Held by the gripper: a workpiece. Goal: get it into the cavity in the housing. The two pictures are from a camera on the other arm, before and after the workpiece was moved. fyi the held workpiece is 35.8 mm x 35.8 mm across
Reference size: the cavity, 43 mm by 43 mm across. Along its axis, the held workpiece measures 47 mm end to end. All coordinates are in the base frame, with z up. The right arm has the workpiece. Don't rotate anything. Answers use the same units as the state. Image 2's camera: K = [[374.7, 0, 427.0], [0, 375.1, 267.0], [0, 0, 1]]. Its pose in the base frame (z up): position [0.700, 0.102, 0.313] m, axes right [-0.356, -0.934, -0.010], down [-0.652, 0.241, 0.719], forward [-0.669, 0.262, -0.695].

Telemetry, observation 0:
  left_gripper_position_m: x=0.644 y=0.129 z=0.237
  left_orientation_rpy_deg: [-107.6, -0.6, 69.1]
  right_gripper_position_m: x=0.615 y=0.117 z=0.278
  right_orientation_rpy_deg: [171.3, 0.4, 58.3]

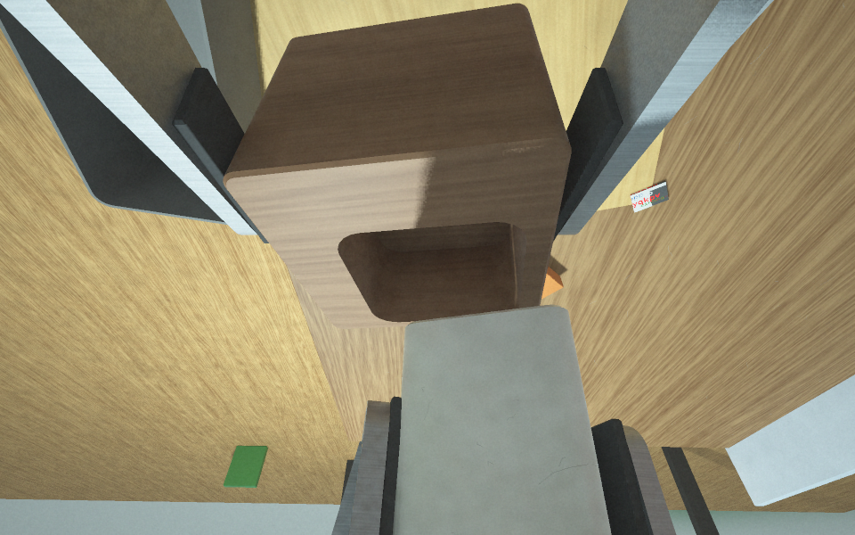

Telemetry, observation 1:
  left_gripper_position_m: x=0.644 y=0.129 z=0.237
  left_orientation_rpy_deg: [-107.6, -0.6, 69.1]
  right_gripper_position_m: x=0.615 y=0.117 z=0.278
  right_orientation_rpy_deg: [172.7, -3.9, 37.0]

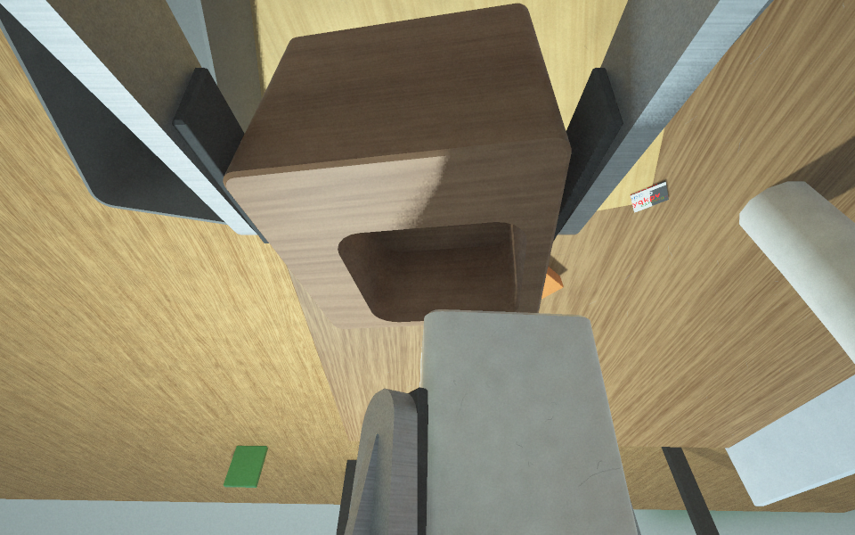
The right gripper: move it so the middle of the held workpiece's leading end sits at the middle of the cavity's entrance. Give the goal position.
x=0.627 y=0.127 z=0.265

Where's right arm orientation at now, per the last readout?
[172.7, -3.9, 37.0]

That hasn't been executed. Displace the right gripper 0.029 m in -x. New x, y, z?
x=0.586 y=0.117 z=0.278
